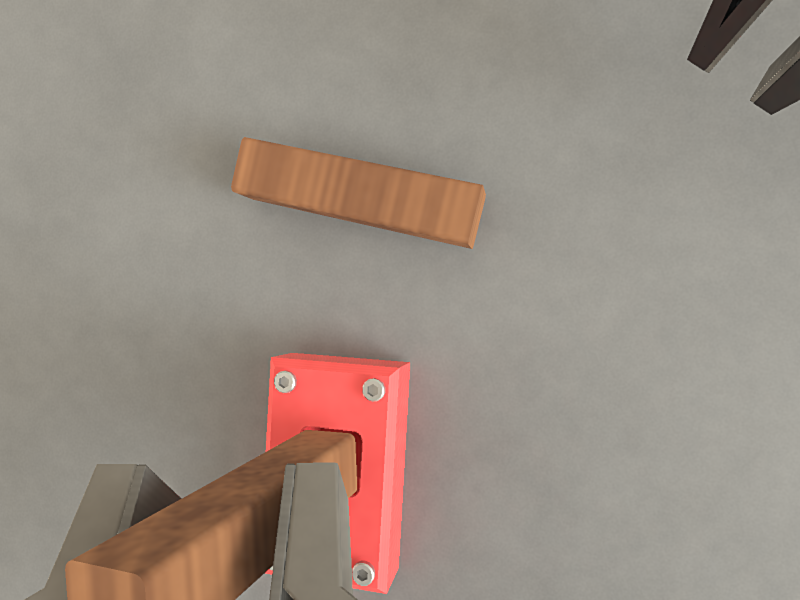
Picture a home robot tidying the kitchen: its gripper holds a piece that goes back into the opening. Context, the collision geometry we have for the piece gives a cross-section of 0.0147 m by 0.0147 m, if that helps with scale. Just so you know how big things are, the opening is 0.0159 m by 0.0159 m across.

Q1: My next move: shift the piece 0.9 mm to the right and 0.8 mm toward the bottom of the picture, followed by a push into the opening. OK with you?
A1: Not yet. That move goes the wrong way. Tilt the piece's tail end 9° to the right and 5° toward the top of the picture, pivoting on its tip. Twist it 4° clockwise, as seen from its tail end. Move the piece 0.9 mm to the left and 0.8 mm toward the bottom of the picture. Then slide it straight in.

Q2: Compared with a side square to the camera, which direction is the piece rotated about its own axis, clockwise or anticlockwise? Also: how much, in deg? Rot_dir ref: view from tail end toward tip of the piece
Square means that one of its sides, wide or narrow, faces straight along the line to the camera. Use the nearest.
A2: 35° clockwise
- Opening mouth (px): (329, 461)
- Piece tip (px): (328, 461)
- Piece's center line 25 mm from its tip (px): (269, 503)
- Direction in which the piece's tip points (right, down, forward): [0.36, -0.07, 0.93]
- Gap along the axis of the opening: 3.0 mm
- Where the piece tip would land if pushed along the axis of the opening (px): (332, 458)
